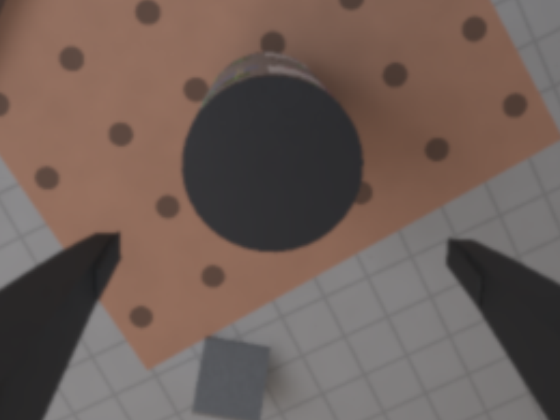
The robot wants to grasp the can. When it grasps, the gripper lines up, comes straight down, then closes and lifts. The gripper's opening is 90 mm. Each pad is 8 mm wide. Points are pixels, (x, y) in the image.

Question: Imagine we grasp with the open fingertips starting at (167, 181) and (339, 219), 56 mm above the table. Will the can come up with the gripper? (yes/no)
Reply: no
